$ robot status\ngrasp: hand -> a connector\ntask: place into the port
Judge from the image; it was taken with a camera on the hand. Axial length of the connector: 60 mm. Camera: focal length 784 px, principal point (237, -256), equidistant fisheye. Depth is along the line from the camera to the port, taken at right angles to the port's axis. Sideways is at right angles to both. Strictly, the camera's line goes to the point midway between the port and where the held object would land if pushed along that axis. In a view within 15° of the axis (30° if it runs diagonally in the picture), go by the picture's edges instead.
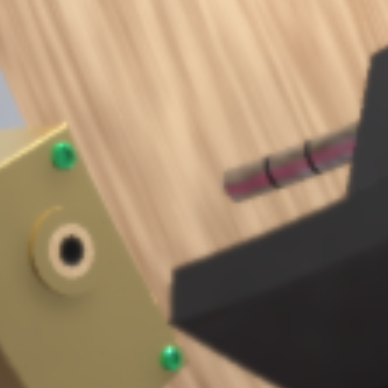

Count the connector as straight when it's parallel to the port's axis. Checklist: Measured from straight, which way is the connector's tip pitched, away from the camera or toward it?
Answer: The tip is pitched 9° toward the camera.
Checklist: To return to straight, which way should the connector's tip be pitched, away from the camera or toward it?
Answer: The tip should be pitched 9° away from the camera.
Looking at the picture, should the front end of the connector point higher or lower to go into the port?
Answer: higher
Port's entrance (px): (71, 250)
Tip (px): (228, 187)
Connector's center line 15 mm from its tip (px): (305, 160)
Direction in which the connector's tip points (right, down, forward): [-0.83, 0.50, 0.24]
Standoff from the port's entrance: 43 mm
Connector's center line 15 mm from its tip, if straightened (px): (301, 180)
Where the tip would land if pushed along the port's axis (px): (68, 195)
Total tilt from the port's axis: 16 degrees
